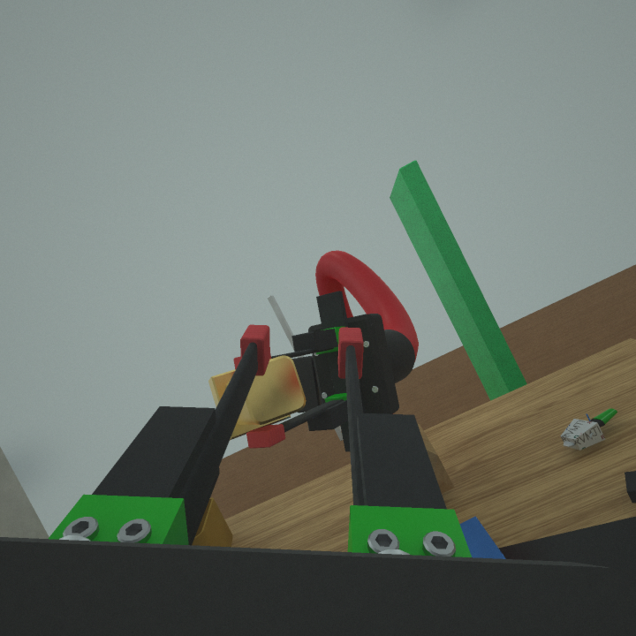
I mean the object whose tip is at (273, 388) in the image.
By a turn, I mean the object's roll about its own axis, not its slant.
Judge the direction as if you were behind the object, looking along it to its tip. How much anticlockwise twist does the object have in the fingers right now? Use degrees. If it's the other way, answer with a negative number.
-6
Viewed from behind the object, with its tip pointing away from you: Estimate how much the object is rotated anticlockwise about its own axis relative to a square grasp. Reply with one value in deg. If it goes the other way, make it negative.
-6
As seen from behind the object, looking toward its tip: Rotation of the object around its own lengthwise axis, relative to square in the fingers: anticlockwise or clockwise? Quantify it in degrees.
6 degrees clockwise
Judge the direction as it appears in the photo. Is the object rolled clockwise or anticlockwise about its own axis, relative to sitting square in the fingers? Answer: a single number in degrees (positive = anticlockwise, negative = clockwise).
6
